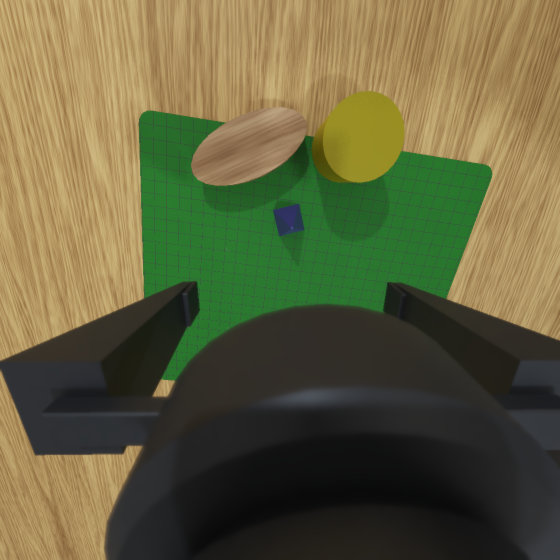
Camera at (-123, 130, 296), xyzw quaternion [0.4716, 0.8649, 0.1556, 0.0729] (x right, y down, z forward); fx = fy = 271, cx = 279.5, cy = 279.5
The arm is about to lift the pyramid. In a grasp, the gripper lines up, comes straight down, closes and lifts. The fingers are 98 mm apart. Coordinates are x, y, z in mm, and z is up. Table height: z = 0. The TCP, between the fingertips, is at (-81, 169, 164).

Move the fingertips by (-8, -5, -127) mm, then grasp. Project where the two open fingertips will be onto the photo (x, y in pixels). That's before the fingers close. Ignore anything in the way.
(232, 234) and (335, 235)

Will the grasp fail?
No.

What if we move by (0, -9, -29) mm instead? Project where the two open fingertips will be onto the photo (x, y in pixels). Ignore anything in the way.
(197, 270) and (355, 271)

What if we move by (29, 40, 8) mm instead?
(235, 378) and (411, 377)
